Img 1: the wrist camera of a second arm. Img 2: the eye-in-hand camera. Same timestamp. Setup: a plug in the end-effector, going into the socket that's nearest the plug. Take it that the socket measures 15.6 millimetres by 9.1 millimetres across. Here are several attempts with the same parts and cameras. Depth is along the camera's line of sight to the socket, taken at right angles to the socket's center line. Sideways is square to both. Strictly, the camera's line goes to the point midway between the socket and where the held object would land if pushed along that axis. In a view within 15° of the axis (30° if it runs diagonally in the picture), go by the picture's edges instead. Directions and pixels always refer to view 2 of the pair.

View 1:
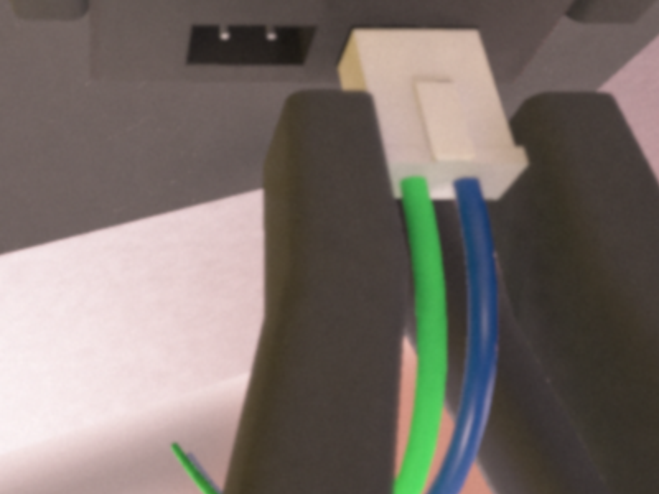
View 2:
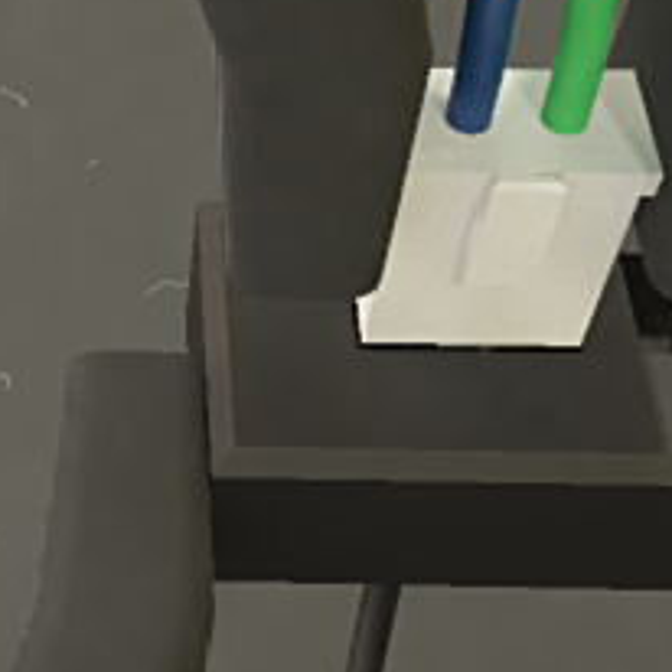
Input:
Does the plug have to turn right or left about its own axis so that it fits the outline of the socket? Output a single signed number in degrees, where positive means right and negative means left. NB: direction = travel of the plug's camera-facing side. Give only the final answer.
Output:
0.0
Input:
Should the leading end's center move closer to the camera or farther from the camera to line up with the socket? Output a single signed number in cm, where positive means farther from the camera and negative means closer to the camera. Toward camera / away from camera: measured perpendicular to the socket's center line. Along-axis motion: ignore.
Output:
0.0
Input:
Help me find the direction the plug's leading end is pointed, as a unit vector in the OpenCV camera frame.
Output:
[0.02, 0.64, 0.77]
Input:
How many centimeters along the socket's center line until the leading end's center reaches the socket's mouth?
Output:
0.0 cm

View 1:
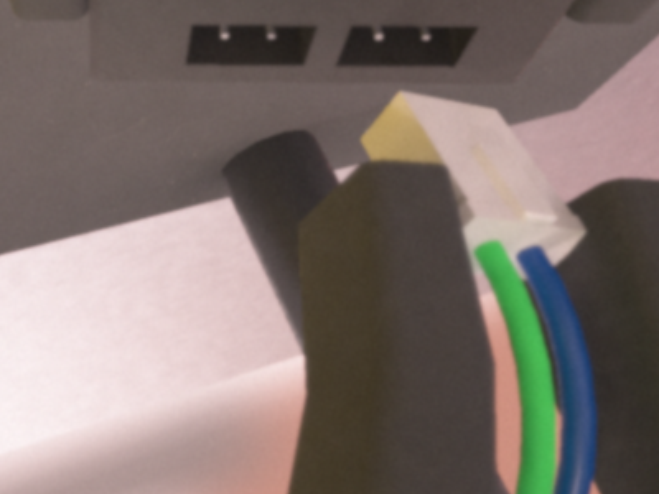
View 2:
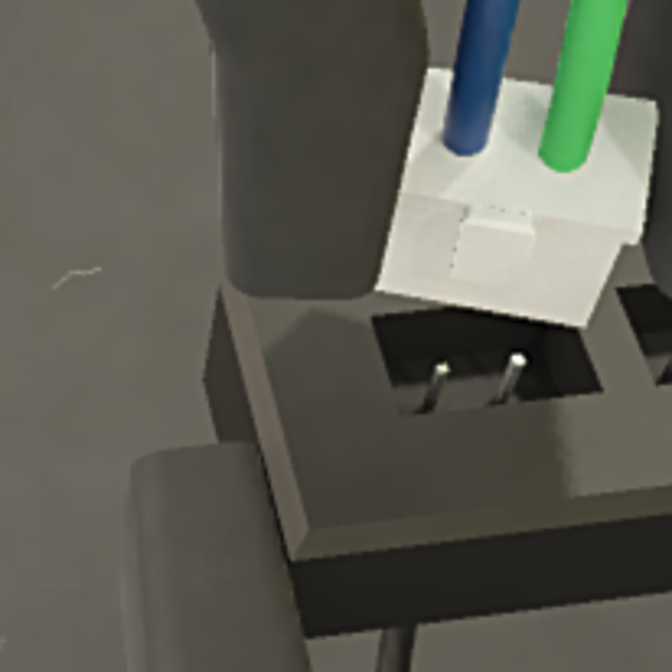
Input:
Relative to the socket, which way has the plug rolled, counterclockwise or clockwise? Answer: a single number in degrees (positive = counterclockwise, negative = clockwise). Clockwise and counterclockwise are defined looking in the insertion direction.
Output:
-23.5
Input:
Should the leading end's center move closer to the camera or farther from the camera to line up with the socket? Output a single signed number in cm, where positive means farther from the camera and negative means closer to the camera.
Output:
-0.1
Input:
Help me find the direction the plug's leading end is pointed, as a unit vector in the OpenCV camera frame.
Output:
[0.16, 0.39, 0.91]
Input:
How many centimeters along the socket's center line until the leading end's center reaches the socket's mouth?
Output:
1.0 cm

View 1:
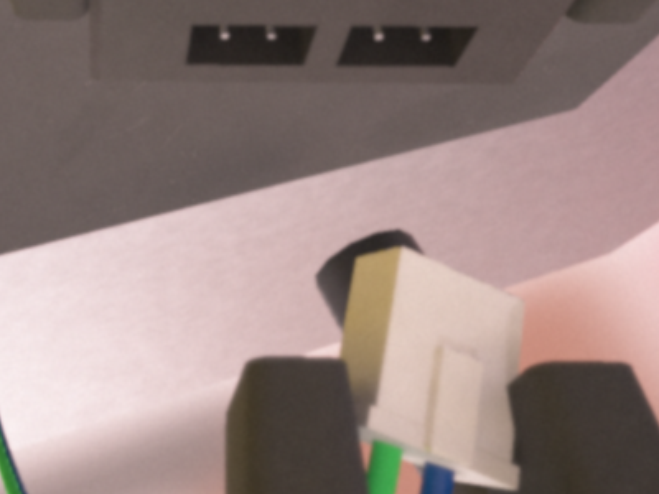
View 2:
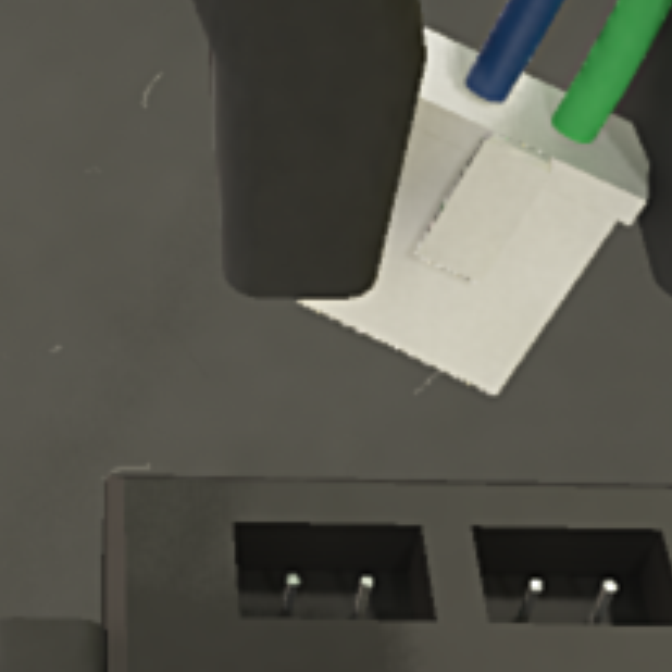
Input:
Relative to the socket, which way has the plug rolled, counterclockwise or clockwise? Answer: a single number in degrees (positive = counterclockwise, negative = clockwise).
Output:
-19.0
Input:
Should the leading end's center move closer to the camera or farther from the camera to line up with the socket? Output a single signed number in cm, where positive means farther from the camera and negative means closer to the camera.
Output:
-0.3
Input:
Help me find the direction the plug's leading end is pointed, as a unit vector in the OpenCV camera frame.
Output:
[-0.30, 0.74, 0.61]
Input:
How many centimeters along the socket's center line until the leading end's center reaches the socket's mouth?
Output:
2.9 cm

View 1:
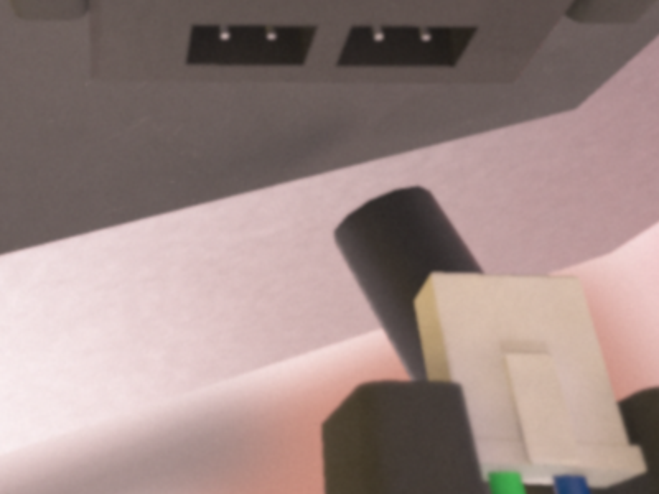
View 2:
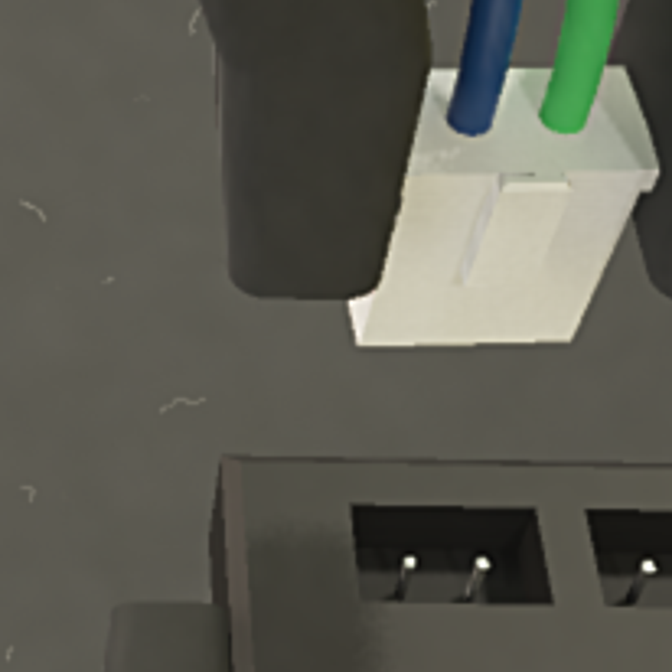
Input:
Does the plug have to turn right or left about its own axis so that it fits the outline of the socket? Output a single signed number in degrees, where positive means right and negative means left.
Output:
-4.7
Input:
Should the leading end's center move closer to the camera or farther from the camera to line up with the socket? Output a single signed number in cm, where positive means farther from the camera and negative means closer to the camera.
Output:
-0.2
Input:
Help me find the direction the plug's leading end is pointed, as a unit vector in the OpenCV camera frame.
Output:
[-0.02, 0.64, 0.77]
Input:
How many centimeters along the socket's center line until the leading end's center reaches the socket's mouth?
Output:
2.9 cm

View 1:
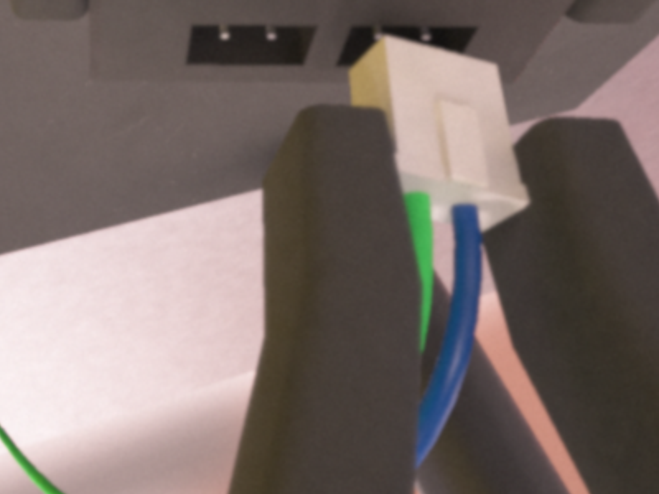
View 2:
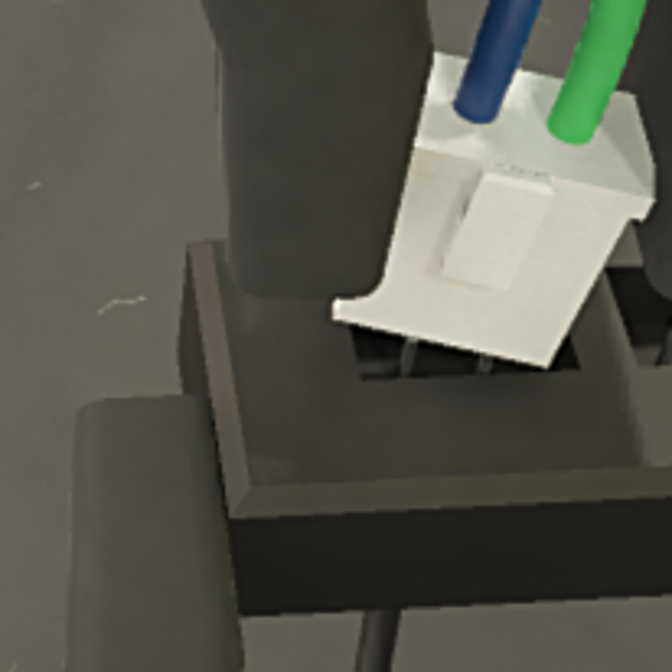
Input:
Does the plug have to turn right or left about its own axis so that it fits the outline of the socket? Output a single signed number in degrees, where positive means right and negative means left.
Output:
15.6
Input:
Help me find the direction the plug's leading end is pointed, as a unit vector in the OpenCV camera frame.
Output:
[-0.08, 0.64, 0.76]
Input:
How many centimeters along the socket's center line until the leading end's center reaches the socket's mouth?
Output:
0.3 cm

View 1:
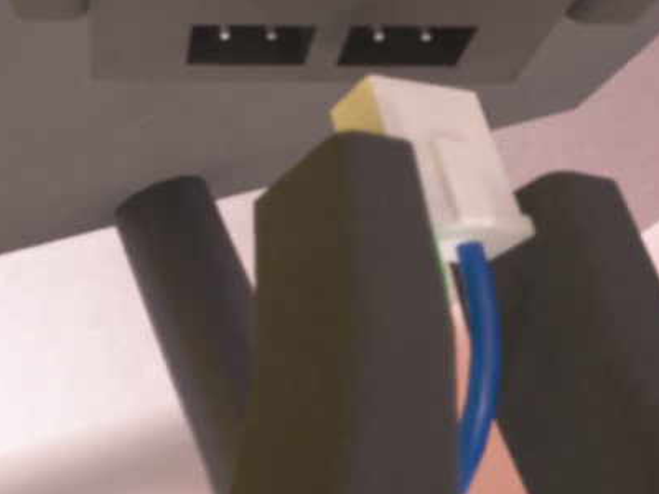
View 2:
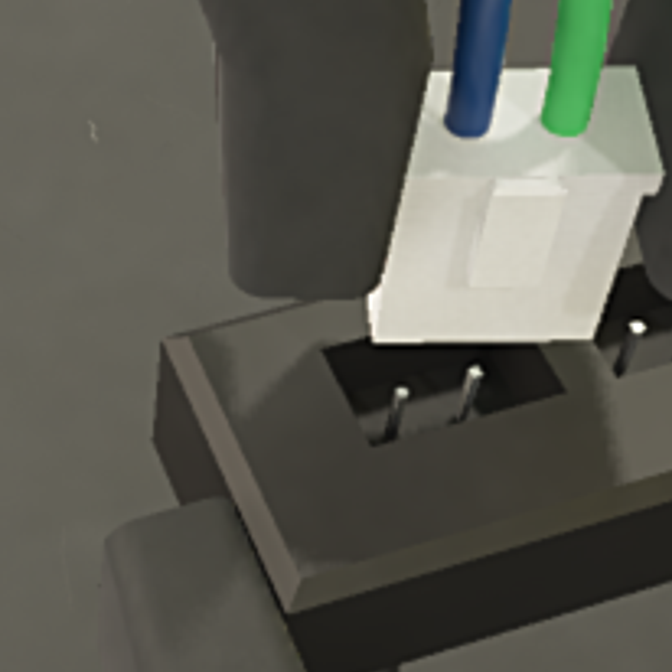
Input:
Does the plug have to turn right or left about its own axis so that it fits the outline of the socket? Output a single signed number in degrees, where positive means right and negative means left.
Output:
18.9
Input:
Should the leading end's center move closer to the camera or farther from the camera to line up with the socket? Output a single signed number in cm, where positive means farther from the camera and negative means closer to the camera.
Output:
-0.2
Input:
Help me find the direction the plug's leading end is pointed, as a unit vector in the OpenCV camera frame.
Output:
[0.07, 0.62, 0.78]
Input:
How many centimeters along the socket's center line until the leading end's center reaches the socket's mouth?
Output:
0.7 cm
